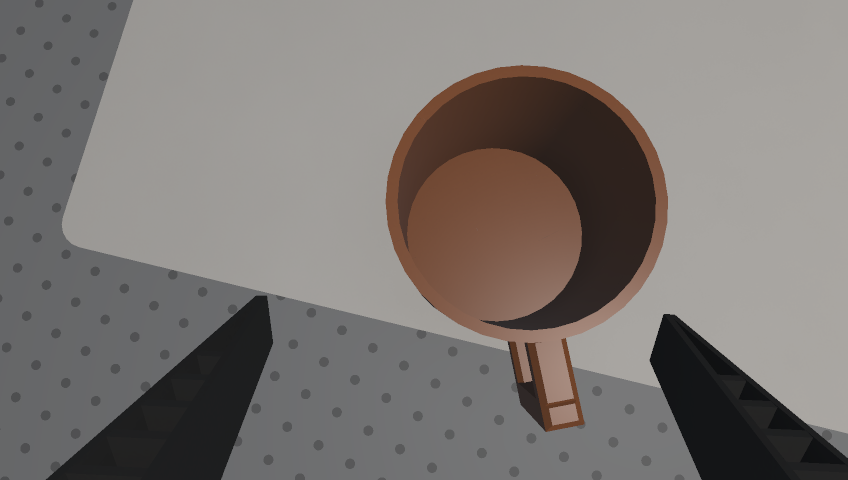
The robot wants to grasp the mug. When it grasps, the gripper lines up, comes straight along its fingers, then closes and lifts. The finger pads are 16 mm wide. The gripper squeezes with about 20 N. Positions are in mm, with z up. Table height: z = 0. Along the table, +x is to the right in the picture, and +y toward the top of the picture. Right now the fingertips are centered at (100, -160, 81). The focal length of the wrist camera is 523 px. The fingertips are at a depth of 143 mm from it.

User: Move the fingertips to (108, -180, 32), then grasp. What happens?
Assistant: It's held firmly, and lifts cleanly.
